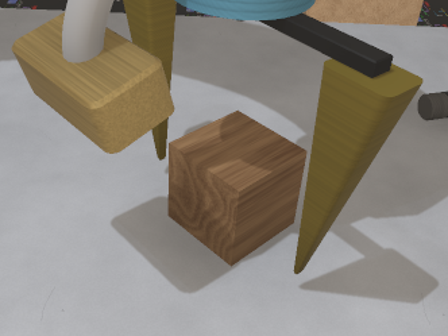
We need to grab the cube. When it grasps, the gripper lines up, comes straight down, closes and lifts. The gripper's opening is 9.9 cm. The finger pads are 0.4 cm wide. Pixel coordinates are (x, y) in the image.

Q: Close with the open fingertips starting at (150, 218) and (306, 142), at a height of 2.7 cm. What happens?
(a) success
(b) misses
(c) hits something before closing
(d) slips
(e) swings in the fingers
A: a
